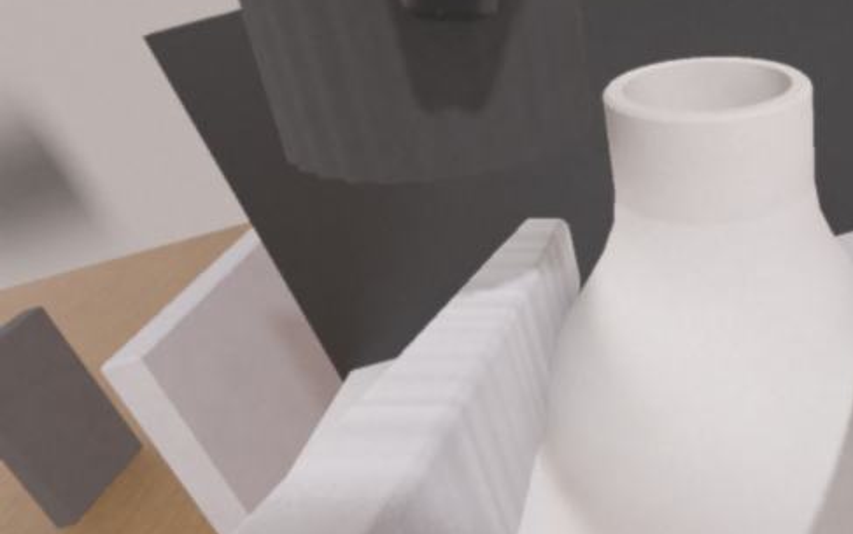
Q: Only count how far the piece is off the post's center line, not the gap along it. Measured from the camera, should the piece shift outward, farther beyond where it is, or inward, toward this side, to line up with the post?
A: Outward
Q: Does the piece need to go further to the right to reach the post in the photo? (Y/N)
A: Y
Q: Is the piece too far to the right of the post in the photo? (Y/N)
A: N
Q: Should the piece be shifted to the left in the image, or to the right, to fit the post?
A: It should be shifted to the right.
